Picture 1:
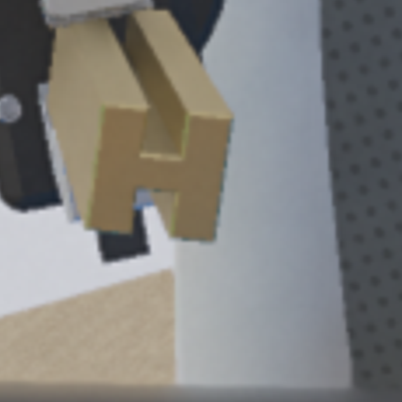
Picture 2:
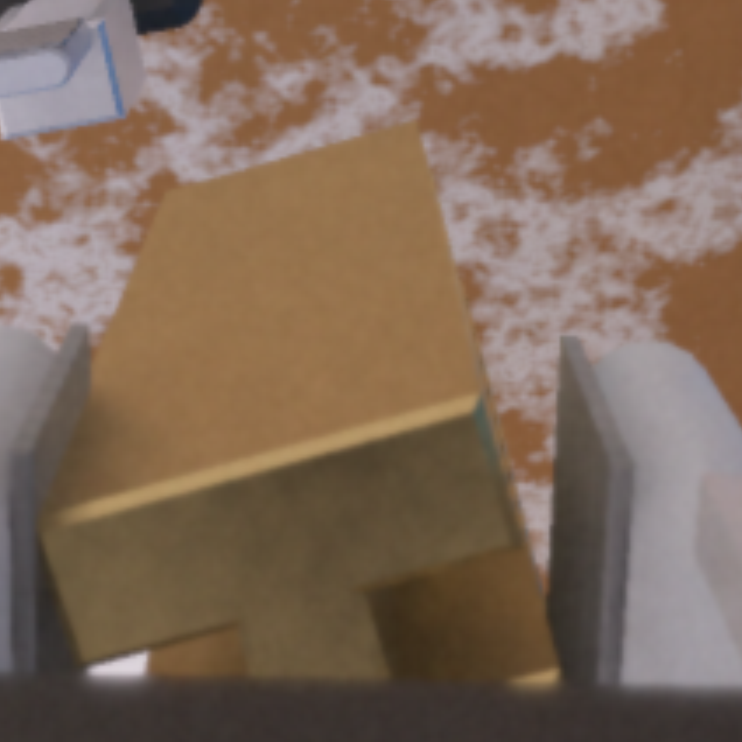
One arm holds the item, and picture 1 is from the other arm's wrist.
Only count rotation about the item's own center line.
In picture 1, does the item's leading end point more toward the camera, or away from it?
Toward

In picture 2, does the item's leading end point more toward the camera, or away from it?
Away

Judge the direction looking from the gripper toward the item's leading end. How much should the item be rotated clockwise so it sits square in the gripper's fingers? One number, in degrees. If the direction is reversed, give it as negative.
+18

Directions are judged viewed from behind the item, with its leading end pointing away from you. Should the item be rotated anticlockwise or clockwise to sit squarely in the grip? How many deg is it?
18° clockwise

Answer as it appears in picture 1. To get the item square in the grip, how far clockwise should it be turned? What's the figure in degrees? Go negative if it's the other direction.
-18
